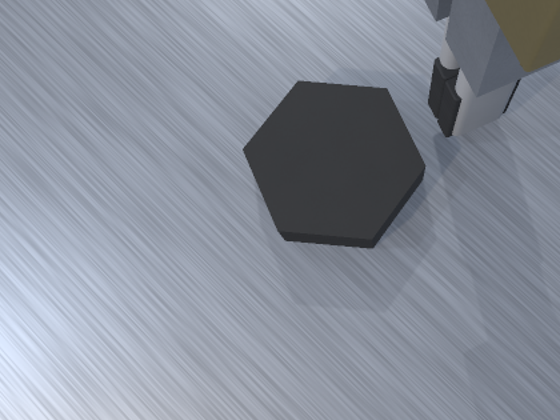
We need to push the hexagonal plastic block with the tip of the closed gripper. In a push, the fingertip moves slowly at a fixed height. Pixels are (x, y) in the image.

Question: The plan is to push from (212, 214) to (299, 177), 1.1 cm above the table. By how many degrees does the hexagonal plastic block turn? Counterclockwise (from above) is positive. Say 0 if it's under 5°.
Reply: 0
